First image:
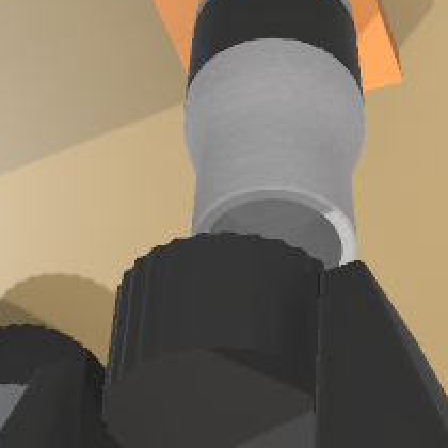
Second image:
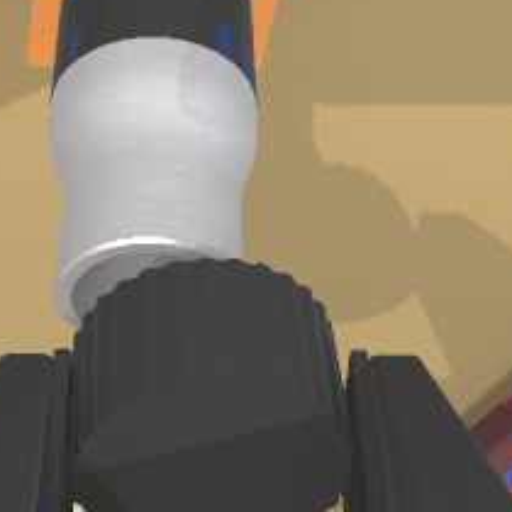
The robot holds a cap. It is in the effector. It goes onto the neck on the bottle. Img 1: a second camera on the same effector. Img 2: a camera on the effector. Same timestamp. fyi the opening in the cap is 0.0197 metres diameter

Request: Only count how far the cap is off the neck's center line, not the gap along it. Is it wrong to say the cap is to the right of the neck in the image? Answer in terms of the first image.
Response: Yes
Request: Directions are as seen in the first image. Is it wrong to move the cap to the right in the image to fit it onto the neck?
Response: No
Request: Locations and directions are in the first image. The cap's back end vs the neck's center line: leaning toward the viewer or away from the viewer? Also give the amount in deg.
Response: away, 7 degrees
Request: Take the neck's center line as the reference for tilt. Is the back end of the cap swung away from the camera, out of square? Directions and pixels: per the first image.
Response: Yes
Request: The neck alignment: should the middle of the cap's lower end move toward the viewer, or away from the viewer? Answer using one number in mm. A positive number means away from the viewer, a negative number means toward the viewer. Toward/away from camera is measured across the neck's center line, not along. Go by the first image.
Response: -3
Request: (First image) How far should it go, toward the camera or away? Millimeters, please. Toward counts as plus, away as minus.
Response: +3 mm
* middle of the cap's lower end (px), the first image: (230, 305)
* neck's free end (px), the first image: (273, 250)
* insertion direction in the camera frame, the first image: [0.04, -0.49, 0.87]
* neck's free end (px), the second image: (149, 299)
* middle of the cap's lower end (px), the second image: (203, 349)
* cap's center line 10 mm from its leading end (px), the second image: (211, 443)
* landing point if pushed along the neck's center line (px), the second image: (202, 298)
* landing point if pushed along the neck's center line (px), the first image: (232, 266)
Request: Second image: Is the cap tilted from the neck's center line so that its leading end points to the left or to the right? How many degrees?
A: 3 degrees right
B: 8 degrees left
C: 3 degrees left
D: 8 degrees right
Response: C
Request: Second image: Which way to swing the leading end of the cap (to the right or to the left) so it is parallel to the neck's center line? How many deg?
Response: right, 3 degrees
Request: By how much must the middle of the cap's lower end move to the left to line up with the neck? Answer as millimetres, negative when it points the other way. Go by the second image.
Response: 5
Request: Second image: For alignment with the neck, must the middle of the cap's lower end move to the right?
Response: no
